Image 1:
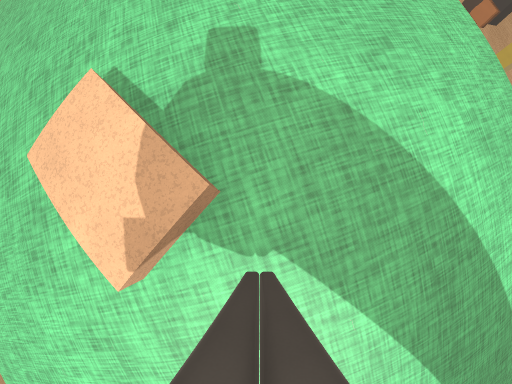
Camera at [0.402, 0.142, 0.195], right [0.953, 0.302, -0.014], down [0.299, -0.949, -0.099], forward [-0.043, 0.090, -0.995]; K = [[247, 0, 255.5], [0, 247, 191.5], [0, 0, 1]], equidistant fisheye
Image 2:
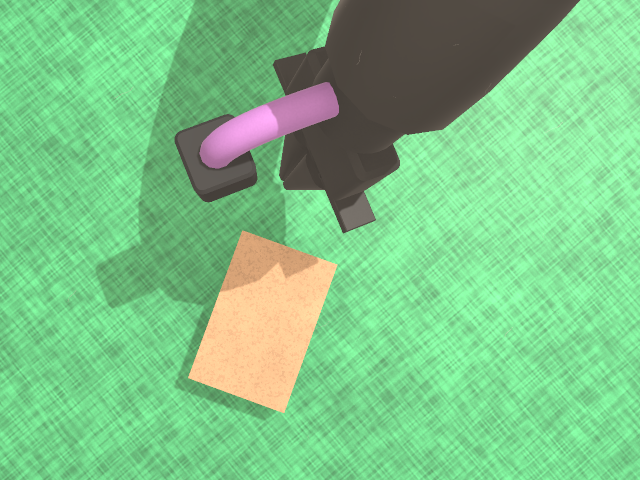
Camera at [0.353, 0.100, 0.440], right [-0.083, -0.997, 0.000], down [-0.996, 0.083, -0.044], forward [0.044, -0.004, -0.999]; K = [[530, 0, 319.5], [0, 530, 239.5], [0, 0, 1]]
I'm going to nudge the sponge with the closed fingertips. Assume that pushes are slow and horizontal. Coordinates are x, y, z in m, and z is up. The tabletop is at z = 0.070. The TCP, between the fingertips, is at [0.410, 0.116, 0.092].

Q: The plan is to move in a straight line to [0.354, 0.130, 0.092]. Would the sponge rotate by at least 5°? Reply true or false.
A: false
